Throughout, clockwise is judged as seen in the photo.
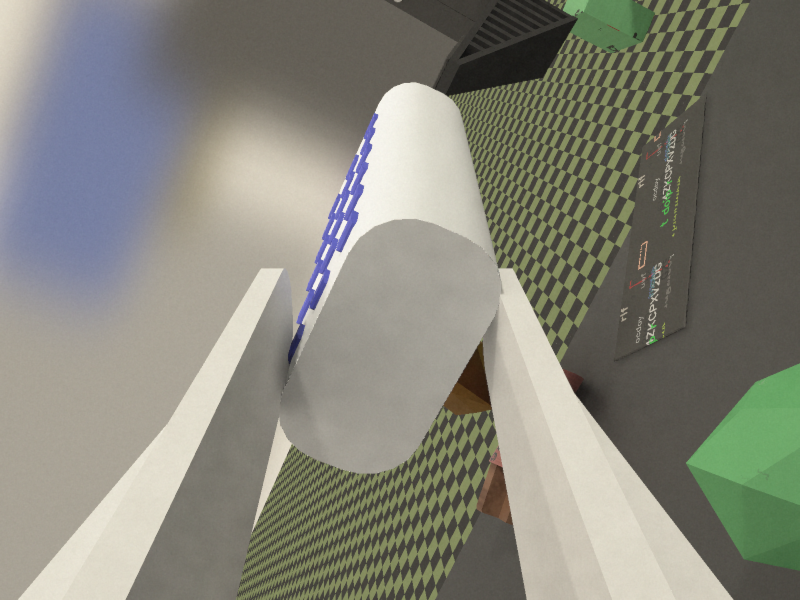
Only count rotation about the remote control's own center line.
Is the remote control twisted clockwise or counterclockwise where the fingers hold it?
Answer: clockwise
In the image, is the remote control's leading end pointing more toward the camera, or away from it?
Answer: away
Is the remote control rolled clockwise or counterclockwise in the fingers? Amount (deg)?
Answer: 25° clockwise
